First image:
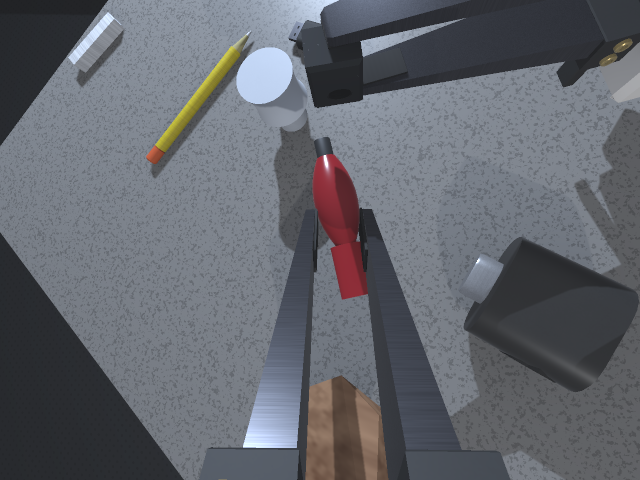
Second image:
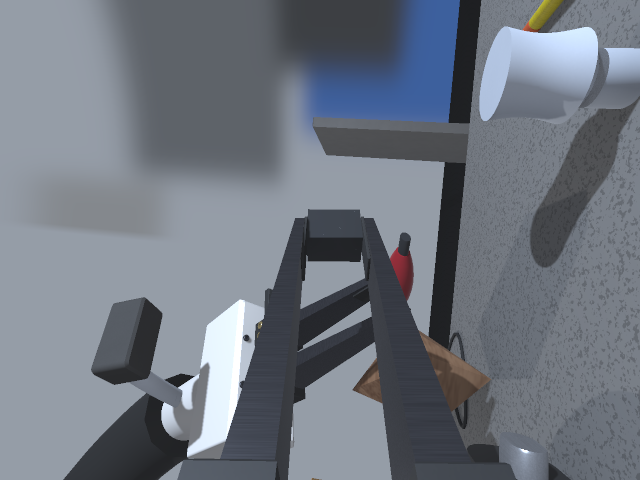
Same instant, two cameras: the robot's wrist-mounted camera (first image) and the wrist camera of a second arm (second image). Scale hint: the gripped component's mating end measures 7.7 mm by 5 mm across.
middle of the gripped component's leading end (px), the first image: [321, 140]
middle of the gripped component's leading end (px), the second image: [405, 236]
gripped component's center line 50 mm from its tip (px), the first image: [345, 243]
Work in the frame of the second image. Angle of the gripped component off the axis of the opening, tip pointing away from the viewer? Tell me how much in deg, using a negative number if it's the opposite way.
+6.2
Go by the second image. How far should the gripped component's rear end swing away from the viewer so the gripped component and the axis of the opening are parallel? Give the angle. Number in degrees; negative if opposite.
+6.2
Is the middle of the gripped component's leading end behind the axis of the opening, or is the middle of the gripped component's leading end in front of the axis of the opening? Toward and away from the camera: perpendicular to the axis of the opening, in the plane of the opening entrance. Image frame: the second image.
behind
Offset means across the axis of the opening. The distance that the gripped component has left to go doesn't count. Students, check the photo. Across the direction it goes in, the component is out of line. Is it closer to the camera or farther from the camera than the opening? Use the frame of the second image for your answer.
Farther
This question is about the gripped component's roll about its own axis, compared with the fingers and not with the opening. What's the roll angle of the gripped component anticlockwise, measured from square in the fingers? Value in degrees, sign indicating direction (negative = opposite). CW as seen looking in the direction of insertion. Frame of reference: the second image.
+1.2
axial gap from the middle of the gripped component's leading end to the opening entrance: 1 mm
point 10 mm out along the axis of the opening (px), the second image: [341, 264]
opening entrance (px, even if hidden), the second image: [342, 250]
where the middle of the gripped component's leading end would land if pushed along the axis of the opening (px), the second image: [405, 235]
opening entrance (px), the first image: [339, 94]
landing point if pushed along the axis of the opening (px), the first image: [321, 138]
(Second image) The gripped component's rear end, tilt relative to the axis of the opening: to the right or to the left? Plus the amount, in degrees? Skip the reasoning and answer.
right, 1.2 degrees
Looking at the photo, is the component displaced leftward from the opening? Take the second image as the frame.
No
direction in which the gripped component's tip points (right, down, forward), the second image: [-0.01, -0.80, -0.60]
